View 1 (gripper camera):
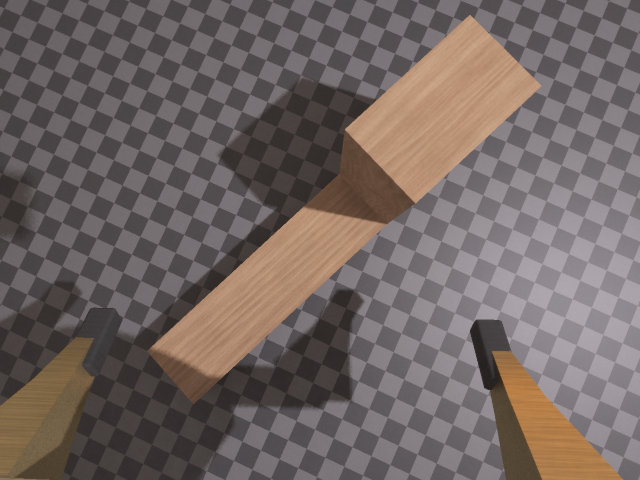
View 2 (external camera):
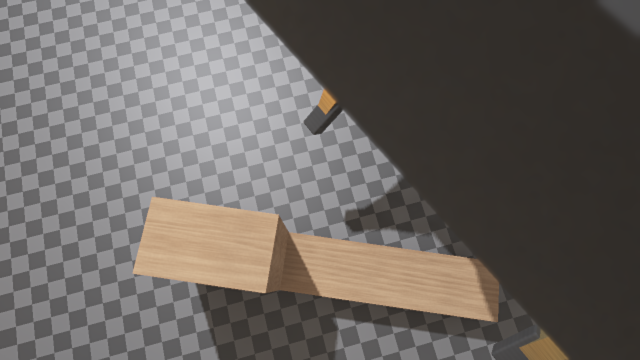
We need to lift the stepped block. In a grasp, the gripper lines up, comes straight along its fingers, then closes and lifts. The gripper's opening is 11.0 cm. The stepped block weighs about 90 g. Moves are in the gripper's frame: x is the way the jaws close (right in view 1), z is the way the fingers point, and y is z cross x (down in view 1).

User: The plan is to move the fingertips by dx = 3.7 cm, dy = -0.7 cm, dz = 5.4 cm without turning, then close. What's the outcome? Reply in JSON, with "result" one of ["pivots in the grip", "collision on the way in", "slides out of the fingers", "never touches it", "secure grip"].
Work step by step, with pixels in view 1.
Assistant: Open fingertips: (259, 191) and (541, 198)
Their height above the table: 2.5 cm
Way in: clear.
The fingers overlap it by 1.5 cm from their tips.
They meet a corner or a slope.
That's too steep for friction to hold.
Answer: {"result": "slides out of the fingers"}
